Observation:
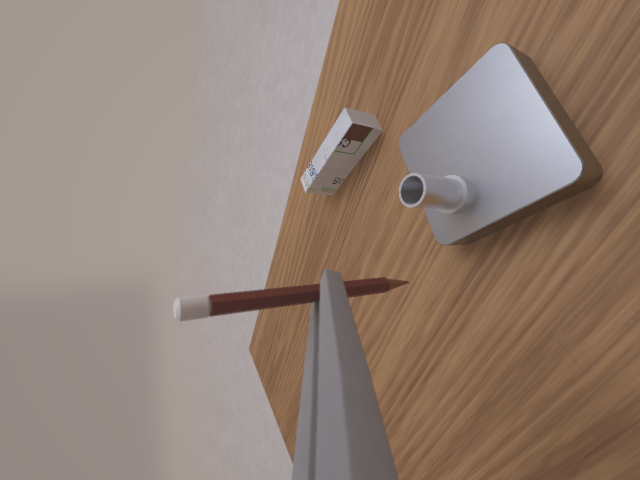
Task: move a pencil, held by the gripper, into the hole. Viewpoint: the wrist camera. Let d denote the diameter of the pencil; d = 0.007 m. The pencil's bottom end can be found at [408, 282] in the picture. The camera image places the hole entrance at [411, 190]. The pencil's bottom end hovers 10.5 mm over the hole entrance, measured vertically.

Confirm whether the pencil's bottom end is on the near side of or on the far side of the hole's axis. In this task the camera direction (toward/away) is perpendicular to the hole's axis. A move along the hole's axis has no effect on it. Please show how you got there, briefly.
Leading end at [408, 282], hole at [411, 190]
Gap along the axis ≈ 10.5 mm
Pushed straight in, it lands at [423, 280]
Its miss has a component of 12.5 px to the near side
Scale that way ≈ 1.67 px/mm
Offset = 12.5 / 1.67 = 7.5 mm
So: Near side
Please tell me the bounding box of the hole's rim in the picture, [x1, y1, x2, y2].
[400, 175, 423, 204]
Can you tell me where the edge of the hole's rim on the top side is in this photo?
[411, 175]
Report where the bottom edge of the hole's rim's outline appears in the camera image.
[411, 204]
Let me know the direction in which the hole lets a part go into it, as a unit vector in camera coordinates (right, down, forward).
[0.85, -0.01, 0.52]
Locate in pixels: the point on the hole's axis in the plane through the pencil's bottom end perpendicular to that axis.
[396, 188]
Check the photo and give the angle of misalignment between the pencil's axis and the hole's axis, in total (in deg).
0 deg
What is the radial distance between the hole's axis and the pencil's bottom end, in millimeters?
44.4 mm
